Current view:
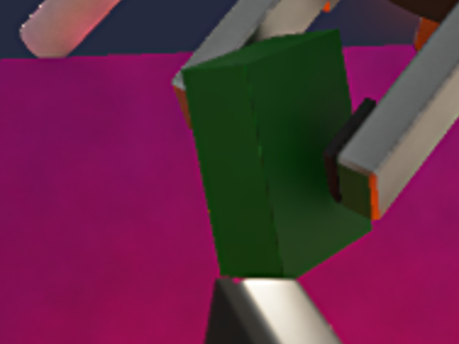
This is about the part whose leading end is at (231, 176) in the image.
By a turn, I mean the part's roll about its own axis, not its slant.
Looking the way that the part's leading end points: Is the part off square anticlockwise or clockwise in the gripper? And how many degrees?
Clockwise, 27°

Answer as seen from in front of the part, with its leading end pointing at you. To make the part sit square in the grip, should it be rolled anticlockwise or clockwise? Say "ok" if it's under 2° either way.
Clockwise

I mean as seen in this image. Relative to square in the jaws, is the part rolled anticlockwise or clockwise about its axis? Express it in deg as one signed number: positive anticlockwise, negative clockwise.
27

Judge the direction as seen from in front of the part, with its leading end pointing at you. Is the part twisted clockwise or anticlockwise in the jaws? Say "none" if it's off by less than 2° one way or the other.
Anticlockwise
